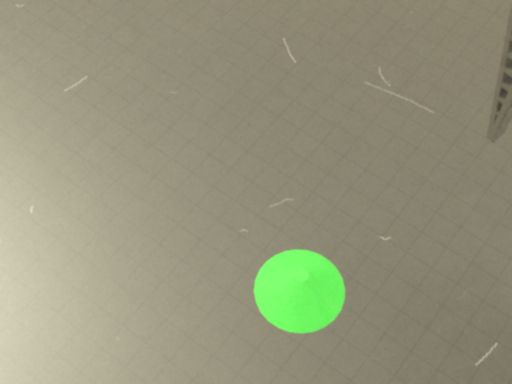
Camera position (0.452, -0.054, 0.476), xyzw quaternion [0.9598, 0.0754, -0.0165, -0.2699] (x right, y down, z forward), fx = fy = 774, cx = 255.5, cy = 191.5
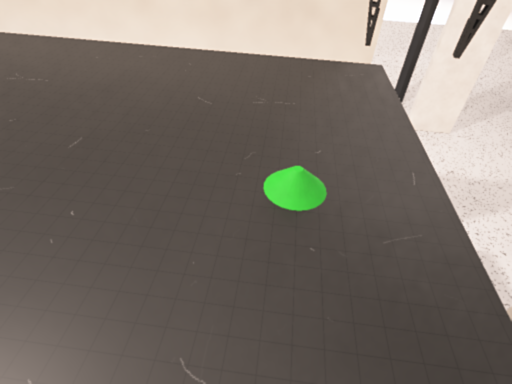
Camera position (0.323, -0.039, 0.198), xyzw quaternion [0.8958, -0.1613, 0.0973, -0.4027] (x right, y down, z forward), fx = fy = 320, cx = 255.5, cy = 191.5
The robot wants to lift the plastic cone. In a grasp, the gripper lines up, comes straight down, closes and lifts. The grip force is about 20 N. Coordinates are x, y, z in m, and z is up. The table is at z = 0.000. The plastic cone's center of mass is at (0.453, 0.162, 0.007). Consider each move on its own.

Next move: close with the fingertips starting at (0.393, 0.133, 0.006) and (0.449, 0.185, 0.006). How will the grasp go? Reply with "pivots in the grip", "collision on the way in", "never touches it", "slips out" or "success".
collision on the way in

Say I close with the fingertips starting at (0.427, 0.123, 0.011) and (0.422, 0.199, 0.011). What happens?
The fingers miss it, and close on air.
